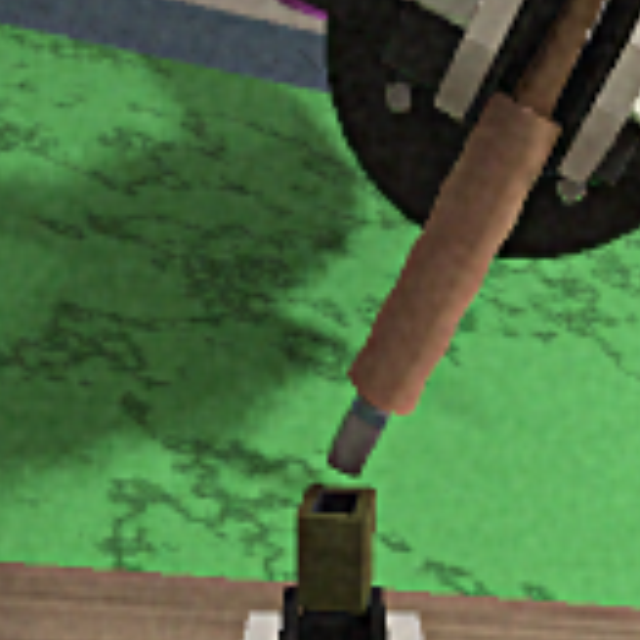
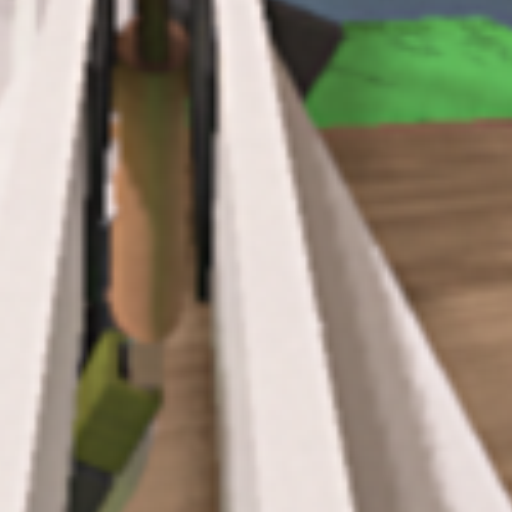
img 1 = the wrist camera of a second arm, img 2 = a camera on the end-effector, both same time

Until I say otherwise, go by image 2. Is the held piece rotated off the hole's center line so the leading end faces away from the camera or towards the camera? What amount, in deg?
away, 11°

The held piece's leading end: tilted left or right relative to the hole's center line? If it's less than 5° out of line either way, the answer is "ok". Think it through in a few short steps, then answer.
Leading end at (145, 369)
30 mm back along its center line: (151, 114)
If it were straight, that would be at (282, 136)
The difference has a component of 122.6 px left
At about 10.18 px/mm, that's 122.6 / 10.18 = 12.0 mm
Its back end leans asin(12.0 / 30) = 24° that way, so its leading end points right
Final answer: right

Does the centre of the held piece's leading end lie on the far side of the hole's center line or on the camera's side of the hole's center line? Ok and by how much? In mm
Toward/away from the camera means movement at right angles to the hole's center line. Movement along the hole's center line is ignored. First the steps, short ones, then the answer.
Image 2: leading end at (145, 369), hole at (135, 365)
Image 1: leading end at (342, 463), hole at (336, 501)
Let g be the gap along the axis, d the offset away from image 2's camera, and s the offset to the right in image 2
s ≈ 1.1 mm
In image 2 it looks 0.2 mm out along the axis: 0.84 g + 0.54 d = 0.2
In image 1 it looks 3.9 mm out along the axis: 0.93 g - 0.33 d + 0.16 s = 3.9
Solving: g = 2.7 mm, d = -3.8 mm
Final answer: camera's side, 3.8 mm
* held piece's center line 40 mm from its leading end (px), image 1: (540, 85)
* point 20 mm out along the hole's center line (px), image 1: (336, 299)
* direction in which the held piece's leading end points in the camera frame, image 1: [-0.44, 0.82, 0.36]
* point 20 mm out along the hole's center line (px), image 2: (222, 217)
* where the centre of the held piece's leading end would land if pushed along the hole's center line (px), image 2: (134, 389)
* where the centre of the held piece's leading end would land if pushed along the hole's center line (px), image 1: (342, 487)
